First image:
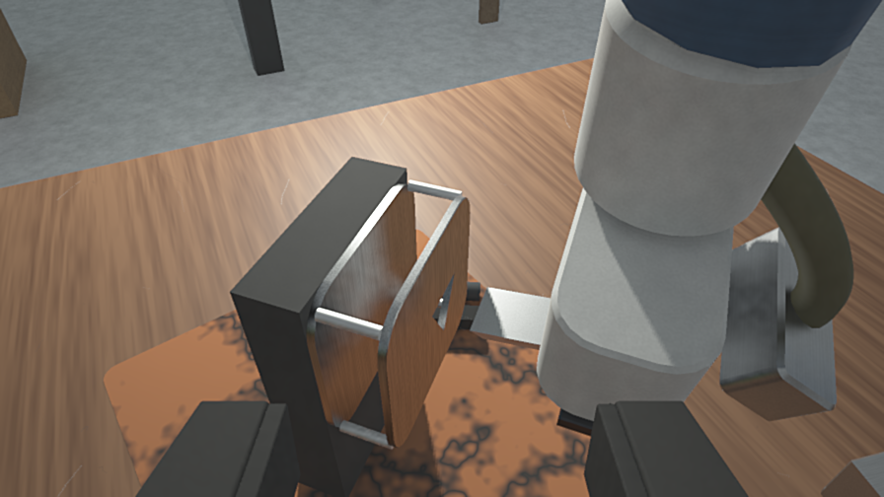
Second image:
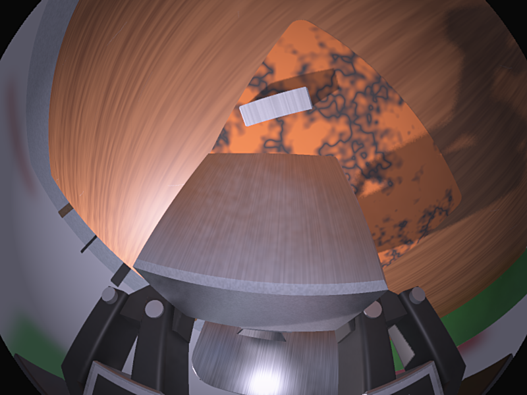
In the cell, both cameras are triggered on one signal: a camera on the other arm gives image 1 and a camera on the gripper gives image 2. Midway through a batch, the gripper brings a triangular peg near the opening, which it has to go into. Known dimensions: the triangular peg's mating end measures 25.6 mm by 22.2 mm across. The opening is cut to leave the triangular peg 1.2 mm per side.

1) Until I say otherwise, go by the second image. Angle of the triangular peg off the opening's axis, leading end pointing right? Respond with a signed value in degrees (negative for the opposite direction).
1
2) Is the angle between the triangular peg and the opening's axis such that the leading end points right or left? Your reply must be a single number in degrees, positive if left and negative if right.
-1
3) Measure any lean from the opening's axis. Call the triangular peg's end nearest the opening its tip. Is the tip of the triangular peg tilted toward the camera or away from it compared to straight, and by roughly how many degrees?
Away from the camera, 7°
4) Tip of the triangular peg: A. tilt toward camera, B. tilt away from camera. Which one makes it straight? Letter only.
A
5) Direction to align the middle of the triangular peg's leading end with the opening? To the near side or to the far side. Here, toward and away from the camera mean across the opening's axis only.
Far side
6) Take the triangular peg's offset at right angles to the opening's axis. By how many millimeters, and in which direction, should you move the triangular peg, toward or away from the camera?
1.7 mm away from the camera
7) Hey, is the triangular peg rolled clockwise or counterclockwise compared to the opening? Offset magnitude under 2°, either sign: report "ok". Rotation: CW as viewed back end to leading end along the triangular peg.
Counterclockwise
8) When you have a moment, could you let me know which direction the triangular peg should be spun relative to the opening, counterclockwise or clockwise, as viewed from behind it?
Clockwise
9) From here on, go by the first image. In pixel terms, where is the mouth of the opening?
[443, 306]
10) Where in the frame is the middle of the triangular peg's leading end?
[480, 318]
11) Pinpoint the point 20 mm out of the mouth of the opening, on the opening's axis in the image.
[484, 317]
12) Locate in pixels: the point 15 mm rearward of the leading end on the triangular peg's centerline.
[512, 324]
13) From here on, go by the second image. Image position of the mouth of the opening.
[263, 326]
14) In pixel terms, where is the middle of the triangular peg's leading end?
[267, 318]
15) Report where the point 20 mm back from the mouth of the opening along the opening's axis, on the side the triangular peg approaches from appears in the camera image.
[263, 314]
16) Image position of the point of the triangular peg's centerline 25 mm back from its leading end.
[267, 304]
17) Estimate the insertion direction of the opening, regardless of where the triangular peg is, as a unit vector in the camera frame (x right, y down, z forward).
[0.01, 0.85, 0.53]
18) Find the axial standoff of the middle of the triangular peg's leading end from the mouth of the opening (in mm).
18.5
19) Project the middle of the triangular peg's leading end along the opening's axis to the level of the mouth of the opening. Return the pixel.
[267, 328]
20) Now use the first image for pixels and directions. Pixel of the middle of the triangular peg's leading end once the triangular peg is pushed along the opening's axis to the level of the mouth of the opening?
[441, 308]
